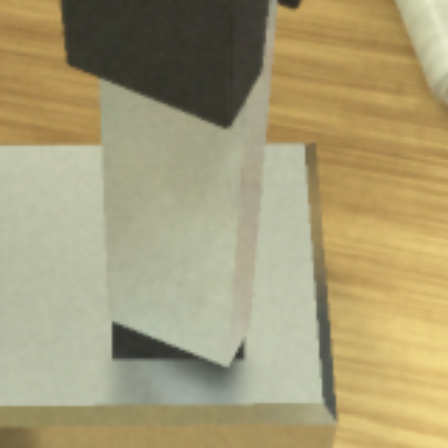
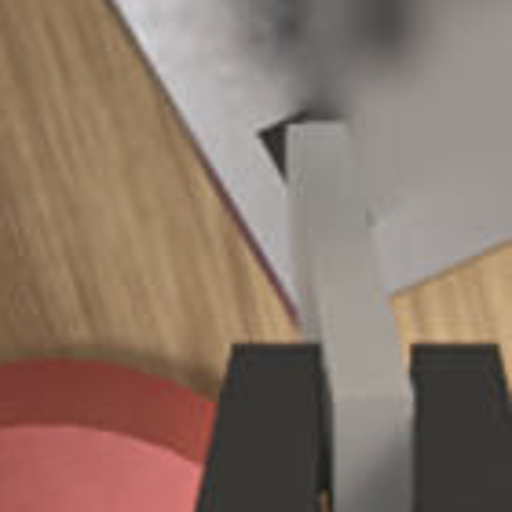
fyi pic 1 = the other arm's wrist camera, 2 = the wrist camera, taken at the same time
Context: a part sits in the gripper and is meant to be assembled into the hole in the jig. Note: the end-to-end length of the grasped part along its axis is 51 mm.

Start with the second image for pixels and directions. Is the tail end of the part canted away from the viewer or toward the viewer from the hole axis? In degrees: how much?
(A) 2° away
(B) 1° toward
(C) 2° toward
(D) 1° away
C
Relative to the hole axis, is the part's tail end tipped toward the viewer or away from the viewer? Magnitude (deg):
2° toward
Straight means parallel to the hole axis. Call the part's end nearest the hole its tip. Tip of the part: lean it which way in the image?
Right
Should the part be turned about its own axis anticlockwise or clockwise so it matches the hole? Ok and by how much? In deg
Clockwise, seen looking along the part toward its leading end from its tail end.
27° anticlockwise
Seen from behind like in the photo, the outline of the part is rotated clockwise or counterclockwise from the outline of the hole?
clockwise
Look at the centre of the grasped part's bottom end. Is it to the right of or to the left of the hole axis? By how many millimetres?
0.0 mm
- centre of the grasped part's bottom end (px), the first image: (179, 323)
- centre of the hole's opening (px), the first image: (178, 335)
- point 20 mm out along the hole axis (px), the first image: (182, 217)
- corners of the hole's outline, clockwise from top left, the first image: (111, 312), (243, 311), (245, 359), (111, 360)
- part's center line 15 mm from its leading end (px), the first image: (181, 225)
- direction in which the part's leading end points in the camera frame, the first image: [-0.01, 0.56, 0.83]
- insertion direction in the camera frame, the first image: [-0.02, 0.50, 0.86]
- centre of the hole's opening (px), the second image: (315, 178)
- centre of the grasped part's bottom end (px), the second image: (316, 189)
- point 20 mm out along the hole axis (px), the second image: (318, 279)
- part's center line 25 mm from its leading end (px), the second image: (340, 311)
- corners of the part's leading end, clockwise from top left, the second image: (286, 124), (344, 122), (345, 252), (289, 255)
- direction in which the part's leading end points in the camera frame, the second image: [-0.10, -0.41, 0.91]
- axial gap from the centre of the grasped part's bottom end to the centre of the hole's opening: 2.3 mm
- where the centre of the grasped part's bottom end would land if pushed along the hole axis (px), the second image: (315, 179)
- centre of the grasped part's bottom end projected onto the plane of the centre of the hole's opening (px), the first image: (178, 335)
